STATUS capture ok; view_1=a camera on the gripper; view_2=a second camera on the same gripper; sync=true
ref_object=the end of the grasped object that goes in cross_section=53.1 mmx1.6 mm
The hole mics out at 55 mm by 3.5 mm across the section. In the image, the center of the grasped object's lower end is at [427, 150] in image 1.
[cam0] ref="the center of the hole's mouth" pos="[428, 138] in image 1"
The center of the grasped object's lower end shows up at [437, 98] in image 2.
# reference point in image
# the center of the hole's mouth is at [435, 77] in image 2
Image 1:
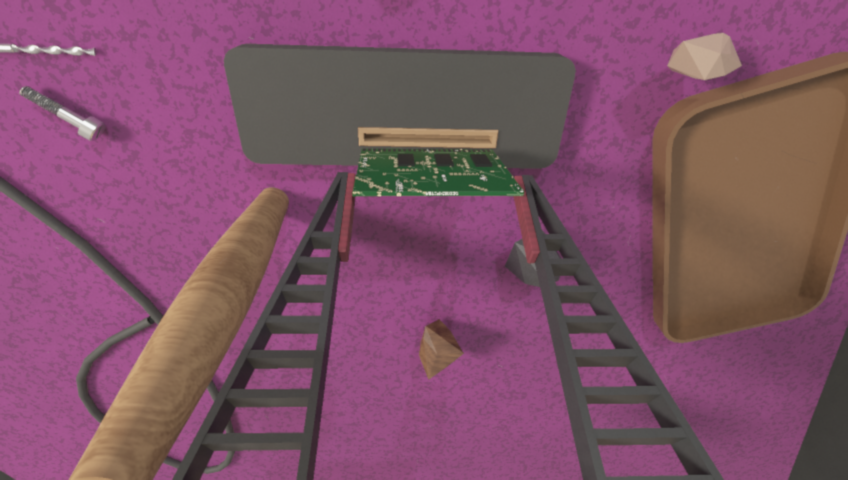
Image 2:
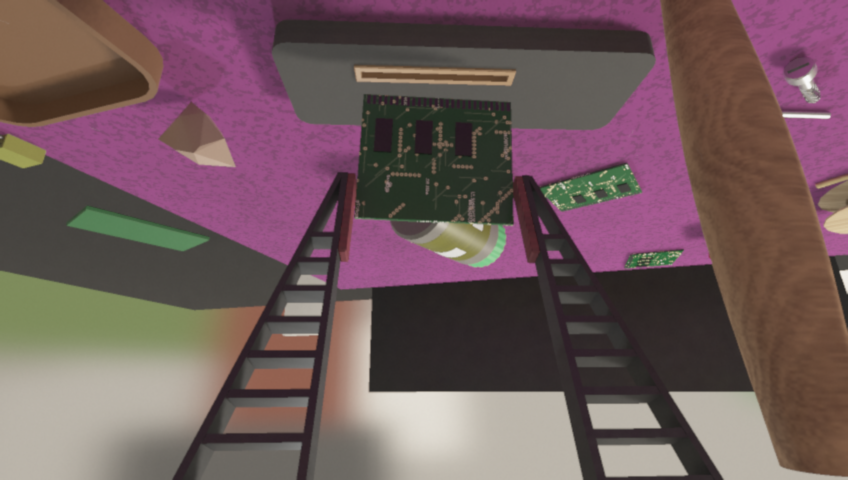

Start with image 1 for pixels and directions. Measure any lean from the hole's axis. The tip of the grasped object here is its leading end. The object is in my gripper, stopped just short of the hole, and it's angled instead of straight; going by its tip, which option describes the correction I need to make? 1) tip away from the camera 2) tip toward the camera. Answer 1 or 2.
2
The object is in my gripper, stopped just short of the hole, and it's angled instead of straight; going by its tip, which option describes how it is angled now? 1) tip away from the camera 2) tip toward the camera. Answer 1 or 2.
1
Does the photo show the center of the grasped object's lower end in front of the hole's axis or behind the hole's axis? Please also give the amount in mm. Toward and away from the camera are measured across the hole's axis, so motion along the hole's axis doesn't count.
1 mm behind
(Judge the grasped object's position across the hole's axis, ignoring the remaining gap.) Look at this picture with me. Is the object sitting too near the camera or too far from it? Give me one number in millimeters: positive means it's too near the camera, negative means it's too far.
-1 mm
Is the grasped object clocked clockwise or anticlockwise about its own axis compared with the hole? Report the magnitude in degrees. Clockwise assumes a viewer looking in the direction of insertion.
0.0 deg
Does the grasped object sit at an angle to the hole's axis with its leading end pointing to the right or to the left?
Left
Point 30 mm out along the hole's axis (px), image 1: [431, 166]
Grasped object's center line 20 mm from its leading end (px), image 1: [432, 166]
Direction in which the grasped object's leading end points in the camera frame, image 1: [-0.07, -0.48, 0.88]
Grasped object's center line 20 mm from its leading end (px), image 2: [436, 149]
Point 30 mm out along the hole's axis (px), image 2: [436, 147]
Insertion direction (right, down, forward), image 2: [-0.01, -0.95, 0.33]
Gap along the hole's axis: 11 mm
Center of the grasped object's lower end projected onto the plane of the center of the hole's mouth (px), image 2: [437, 74]
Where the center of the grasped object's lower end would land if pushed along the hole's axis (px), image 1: [426, 141]
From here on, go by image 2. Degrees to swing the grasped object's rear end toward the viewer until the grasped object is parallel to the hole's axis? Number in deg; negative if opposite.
4.4
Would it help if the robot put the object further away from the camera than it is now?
Yes
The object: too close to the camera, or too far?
Too close
